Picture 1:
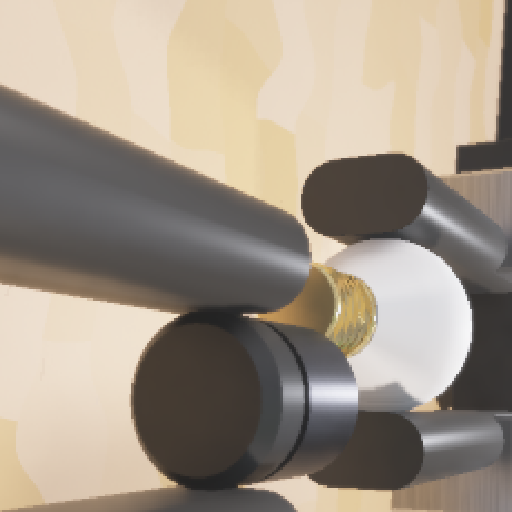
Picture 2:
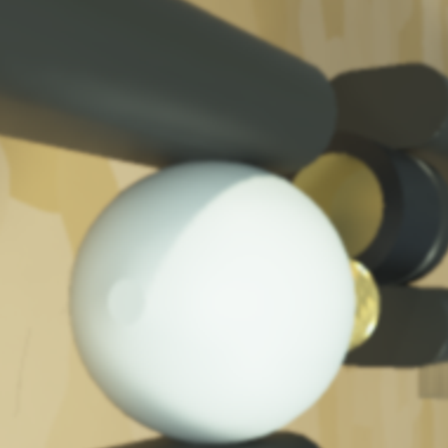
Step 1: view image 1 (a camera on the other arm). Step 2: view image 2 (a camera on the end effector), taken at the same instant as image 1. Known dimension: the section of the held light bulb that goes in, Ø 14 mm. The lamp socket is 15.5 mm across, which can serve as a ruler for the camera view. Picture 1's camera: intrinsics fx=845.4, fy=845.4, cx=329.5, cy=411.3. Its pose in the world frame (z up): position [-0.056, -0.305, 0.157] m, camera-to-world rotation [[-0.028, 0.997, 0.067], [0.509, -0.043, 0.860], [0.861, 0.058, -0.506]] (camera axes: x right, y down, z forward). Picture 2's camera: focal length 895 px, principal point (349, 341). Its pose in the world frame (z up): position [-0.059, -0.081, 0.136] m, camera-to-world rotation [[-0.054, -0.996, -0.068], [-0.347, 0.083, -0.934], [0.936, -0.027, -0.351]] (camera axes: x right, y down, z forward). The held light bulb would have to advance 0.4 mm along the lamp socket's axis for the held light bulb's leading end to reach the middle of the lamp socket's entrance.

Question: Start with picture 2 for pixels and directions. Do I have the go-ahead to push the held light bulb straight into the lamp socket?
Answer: Not yet. Move the held light bulb 13.6 mm toward the top of the picture and 2.2 mm away from the viewer. Then guide it straight in.
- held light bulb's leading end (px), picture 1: (295, 306)
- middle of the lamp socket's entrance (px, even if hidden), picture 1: (289, 401)
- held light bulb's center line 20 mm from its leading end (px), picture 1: (354, 320)
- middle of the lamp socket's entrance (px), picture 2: (333, 208)
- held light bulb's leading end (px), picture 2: (336, 304)
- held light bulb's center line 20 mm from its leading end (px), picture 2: (268, 303)
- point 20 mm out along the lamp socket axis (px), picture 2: (259, 193)
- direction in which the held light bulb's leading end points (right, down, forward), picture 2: [0.41, -0.03, 0.91]
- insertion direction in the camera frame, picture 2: [0.43, -0.04, 0.90]
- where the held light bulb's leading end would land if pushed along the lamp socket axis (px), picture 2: (337, 304)
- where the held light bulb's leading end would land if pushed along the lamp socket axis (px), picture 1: (294, 306)
